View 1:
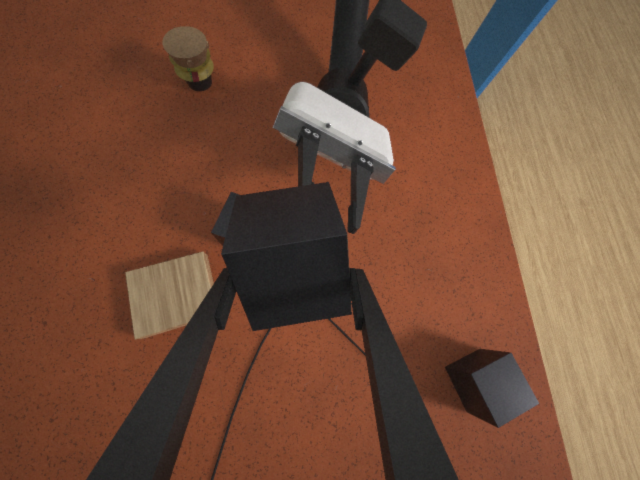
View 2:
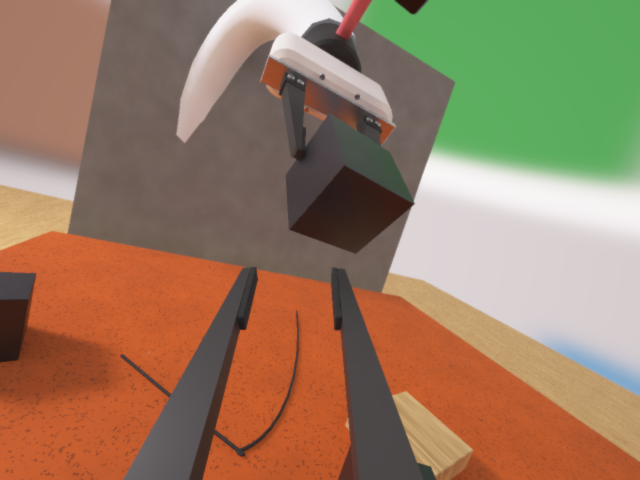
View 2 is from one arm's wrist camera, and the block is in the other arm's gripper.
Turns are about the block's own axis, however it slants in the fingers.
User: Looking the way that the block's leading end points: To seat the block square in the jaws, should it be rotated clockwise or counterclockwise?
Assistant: clockwise
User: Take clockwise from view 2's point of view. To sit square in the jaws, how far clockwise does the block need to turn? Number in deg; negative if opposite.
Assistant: -8
